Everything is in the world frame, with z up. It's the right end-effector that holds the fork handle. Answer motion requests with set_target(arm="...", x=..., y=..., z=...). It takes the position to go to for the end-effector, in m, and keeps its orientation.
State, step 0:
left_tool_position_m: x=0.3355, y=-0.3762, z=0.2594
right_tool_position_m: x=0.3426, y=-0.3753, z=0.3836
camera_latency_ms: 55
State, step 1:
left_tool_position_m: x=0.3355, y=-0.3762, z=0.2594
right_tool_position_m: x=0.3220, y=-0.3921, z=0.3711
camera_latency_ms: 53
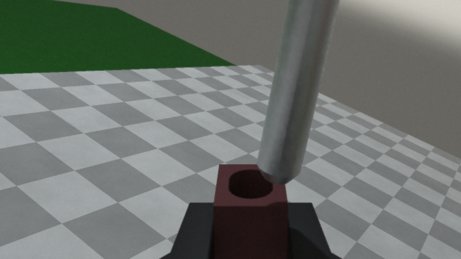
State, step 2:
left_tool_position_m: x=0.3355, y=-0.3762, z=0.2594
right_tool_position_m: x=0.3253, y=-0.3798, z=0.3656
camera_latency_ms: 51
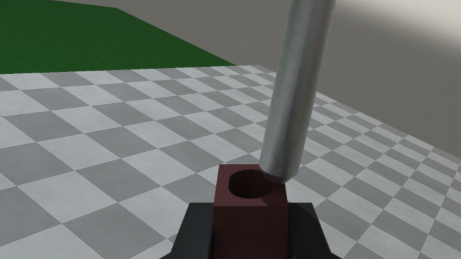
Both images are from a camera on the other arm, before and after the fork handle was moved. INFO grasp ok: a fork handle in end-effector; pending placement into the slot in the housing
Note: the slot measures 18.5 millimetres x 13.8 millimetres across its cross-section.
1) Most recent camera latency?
51 ms
